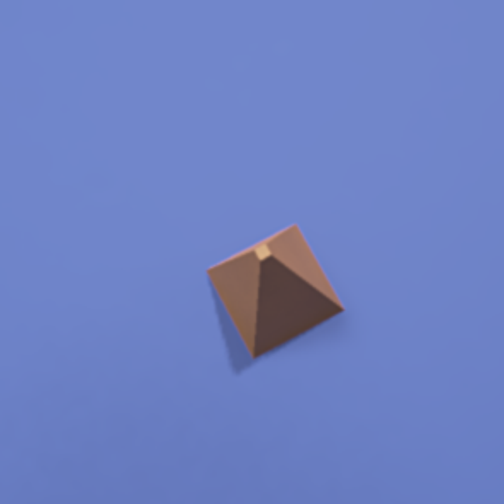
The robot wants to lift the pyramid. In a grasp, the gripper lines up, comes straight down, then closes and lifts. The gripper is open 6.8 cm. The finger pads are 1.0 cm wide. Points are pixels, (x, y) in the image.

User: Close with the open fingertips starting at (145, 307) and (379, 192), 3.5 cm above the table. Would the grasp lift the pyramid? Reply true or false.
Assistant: true
